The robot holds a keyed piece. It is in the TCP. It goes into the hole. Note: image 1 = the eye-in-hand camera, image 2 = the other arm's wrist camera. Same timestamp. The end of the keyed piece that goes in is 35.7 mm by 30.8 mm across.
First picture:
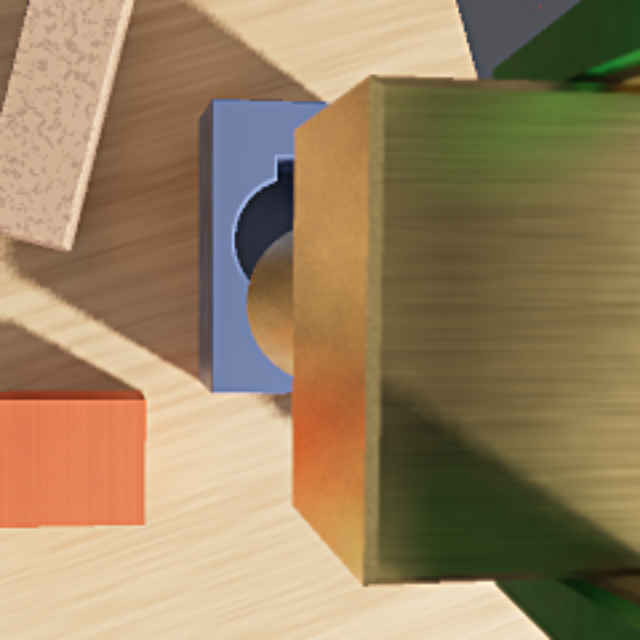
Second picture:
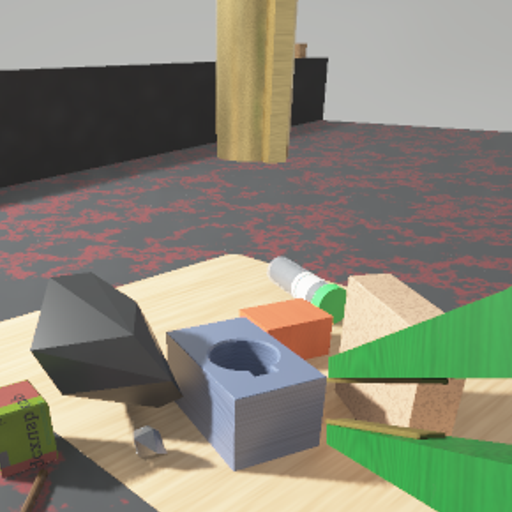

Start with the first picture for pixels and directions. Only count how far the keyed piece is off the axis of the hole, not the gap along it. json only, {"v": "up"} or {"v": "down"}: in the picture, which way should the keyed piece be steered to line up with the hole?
{"v": "up"}

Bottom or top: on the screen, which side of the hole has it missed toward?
bottom

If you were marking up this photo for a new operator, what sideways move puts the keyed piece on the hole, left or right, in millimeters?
Right, 10.1 mm

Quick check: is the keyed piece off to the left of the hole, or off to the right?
It's off to the left.
